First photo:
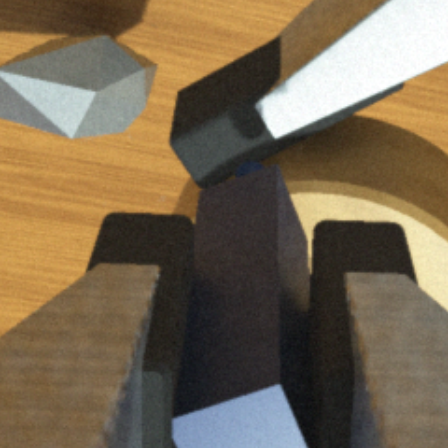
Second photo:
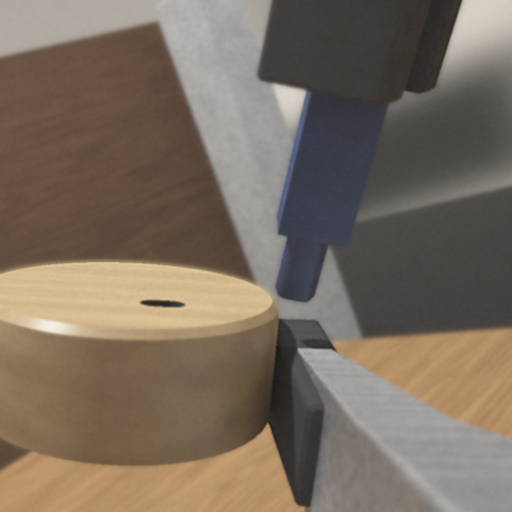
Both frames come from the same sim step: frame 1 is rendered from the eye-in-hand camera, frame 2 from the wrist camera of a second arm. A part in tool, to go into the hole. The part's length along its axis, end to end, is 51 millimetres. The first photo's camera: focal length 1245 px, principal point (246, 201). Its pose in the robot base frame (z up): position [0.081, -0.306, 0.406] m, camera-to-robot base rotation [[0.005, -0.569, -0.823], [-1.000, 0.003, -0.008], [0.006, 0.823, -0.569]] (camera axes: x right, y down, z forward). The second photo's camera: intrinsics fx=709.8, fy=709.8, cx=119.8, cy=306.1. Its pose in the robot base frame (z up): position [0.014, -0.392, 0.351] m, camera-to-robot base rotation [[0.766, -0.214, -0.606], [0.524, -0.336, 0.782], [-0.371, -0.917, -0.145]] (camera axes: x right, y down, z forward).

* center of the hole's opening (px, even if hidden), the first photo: (360, 287)
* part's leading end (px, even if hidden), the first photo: (255, 181)
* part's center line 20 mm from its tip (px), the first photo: (252, 261)
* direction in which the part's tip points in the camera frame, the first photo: [0.02, -0.37, 0.93]
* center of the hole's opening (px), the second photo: (162, 303)
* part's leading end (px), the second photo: (293, 297)
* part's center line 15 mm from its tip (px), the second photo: (322, 185)
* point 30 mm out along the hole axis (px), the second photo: (175, 51)
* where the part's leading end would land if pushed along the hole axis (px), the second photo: (292, 302)
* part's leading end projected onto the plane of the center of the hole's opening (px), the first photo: (256, 177)
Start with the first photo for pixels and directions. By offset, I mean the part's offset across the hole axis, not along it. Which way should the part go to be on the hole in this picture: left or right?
right
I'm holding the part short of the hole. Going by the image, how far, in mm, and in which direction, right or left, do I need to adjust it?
13 mm, right
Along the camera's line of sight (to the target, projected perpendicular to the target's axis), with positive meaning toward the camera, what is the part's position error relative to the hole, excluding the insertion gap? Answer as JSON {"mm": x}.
{"mm": 12}
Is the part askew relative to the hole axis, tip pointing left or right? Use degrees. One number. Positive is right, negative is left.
-6
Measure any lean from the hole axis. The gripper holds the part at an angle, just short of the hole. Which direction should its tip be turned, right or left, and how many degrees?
Right, 6 degrees
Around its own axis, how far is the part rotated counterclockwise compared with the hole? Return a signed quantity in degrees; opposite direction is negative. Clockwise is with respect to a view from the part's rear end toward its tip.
-4
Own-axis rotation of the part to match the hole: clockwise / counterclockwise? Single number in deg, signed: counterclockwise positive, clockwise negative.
4
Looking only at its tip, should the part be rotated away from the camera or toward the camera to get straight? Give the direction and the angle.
Toward the camera, 12°
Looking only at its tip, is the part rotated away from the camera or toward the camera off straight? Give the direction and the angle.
Away from the camera, 12°
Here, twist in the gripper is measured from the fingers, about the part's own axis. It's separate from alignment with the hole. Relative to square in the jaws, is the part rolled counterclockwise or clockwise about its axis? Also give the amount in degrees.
23° counterclockwise
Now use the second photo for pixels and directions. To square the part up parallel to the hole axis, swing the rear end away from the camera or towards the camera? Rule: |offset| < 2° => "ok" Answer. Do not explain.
away
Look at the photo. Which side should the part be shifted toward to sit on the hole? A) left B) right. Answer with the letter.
A
